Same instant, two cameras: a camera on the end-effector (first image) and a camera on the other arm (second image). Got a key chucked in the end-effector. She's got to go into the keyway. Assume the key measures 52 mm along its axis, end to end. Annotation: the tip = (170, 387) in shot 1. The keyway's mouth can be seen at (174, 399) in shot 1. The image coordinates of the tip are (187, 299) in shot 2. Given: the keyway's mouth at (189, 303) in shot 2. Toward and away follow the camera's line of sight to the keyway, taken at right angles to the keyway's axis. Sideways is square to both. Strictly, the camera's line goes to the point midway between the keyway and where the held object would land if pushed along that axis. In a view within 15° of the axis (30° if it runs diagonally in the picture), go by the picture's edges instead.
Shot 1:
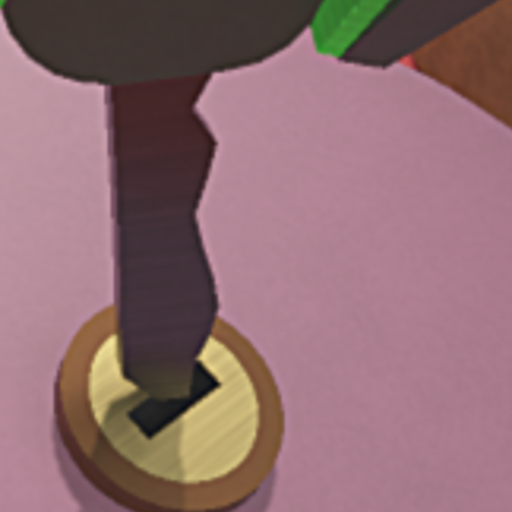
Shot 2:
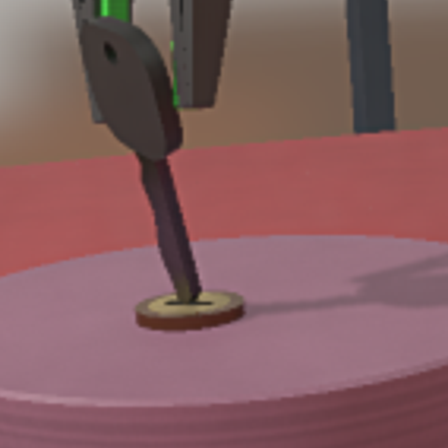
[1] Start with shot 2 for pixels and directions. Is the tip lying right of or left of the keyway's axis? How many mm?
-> 0 mm

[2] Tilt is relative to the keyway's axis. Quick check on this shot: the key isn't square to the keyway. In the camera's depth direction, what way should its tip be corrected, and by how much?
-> Toward the camera, 19.9°

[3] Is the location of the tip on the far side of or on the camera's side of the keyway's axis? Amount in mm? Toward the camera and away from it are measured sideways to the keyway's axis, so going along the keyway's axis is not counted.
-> Camera's side, 1 mm

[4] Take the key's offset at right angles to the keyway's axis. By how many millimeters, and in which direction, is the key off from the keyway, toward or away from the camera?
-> 1 mm toward the camera

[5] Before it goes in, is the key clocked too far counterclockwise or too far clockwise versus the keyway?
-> clockwise

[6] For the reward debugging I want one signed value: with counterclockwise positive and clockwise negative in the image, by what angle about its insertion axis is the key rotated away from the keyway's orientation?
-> -34.4°

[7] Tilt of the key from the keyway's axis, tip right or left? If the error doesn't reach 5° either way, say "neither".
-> Right

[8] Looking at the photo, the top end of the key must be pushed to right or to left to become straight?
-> right
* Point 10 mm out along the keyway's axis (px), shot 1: (213, 334)
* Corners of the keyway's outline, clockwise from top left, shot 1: (125, 414), (199, 359), (222, 385), (148, 441)
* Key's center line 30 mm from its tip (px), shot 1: (167, 62)
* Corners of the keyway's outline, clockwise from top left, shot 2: (162, 304), (169, 300), (216, 301), (209, 305)
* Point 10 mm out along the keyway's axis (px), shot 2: (184, 246)
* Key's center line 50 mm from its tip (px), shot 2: (115, 34)
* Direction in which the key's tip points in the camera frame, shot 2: [0.23, 0.82, 0.53]
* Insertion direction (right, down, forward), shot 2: [0.09, 0.97, 0.22]
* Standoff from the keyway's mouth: 1 mm
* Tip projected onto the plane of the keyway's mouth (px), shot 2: (188, 304)
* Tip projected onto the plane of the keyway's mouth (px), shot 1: (167, 392)

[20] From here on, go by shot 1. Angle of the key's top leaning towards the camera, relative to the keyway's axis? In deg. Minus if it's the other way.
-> -6.4

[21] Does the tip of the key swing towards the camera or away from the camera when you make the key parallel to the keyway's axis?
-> Away
